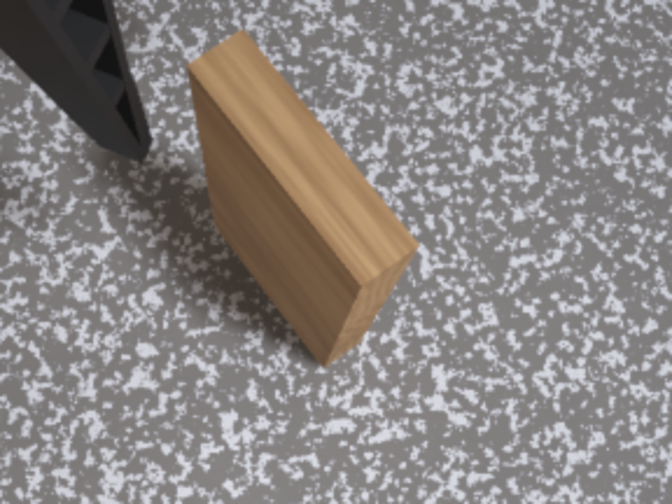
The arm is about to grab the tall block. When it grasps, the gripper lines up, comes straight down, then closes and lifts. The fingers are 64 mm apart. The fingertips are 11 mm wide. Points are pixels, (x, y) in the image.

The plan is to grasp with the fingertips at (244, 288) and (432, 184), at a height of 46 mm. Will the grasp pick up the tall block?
Yes.
